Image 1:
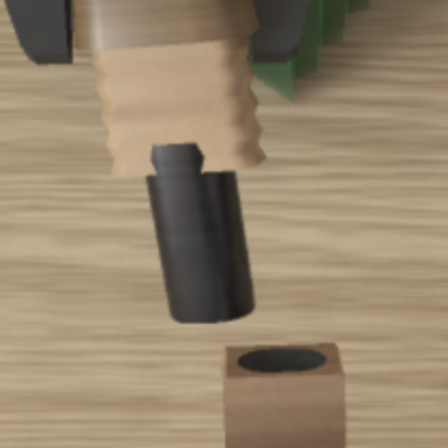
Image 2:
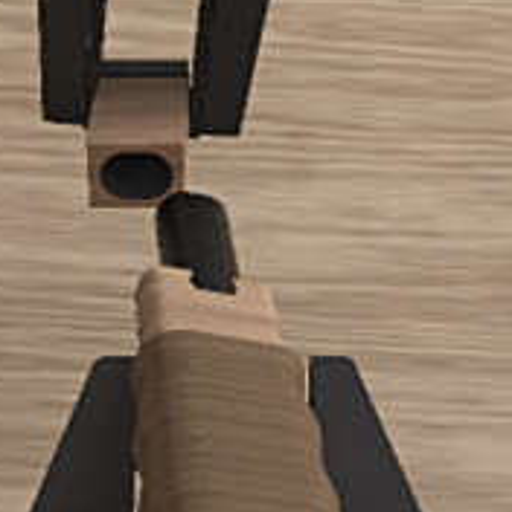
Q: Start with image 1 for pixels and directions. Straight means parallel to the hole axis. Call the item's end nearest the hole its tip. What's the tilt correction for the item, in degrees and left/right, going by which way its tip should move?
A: 6° left
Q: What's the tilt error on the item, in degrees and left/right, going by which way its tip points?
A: 6° right
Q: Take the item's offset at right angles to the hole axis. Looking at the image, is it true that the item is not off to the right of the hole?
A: Yes
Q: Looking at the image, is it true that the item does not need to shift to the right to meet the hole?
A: No
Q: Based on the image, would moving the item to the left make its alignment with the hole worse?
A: Yes
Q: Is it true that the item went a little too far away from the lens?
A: Yes
